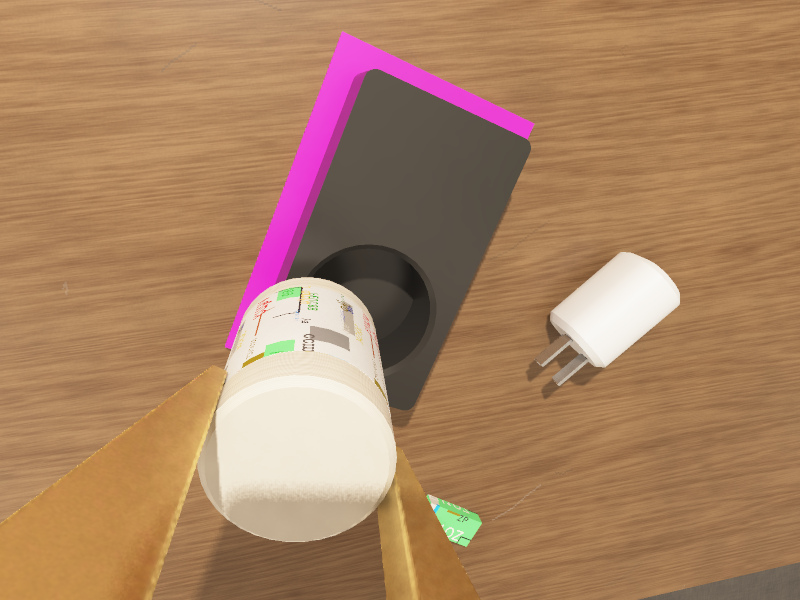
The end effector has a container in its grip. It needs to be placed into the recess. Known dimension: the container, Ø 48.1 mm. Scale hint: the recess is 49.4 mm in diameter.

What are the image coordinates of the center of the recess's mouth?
(366,314)

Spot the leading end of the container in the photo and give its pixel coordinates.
(308,339)

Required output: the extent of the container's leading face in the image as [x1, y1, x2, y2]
[245, 281, 370, 394]

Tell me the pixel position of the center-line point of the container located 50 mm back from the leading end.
(302,412)

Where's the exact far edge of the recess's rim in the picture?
(381,372)

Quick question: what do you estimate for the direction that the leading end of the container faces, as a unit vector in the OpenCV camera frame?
[-0.11, -0.35, 0.93]

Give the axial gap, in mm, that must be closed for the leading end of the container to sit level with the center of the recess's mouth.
9 mm

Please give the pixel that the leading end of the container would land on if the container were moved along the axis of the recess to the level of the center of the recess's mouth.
(307,331)

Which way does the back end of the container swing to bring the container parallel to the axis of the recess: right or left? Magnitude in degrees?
right, 5°

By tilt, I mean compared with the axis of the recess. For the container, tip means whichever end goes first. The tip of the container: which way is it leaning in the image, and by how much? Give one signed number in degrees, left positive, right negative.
-5°

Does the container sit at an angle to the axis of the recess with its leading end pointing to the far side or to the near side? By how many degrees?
near side, 2°

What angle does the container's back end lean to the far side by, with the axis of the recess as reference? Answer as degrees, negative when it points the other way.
2

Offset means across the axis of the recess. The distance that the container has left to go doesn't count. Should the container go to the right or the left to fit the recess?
It should go to the right.
